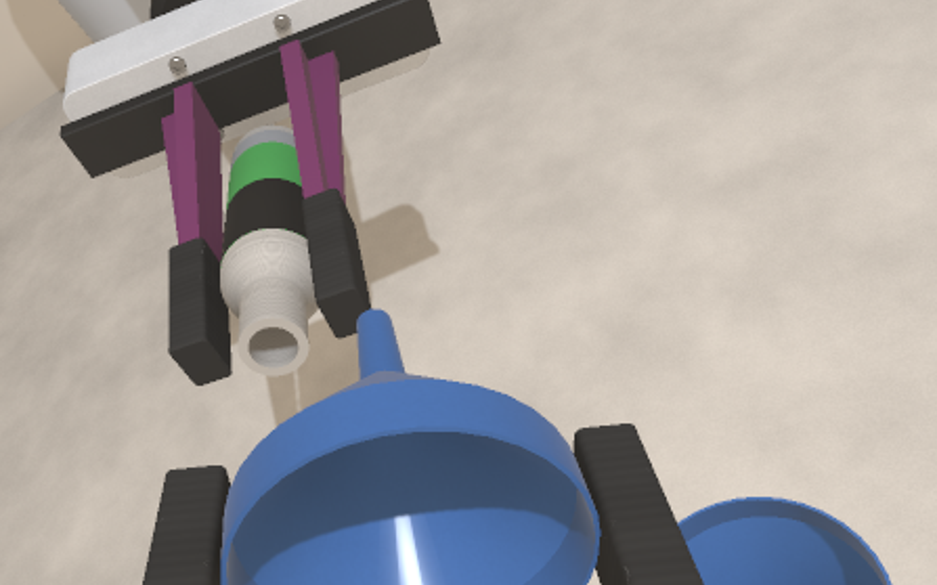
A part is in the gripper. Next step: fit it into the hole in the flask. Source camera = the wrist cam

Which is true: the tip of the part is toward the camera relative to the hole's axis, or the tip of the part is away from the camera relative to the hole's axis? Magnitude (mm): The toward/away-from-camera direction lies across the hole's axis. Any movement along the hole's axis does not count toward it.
toward, 13 mm
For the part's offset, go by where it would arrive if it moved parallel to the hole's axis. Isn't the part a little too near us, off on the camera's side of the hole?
Yes
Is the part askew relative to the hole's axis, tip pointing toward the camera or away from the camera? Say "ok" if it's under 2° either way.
ok
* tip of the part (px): [374, 323]
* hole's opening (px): [273, 347]
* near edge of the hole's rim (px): [271, 327]
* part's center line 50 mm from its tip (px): [401, 494]
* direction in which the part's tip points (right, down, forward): [-0.10, -0.62, 0.77]
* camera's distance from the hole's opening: 19.5 cm
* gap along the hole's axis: 12 mm
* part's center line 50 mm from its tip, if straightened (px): [401, 494]
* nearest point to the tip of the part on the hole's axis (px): [273, 379]
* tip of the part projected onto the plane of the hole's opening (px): [369, 294]
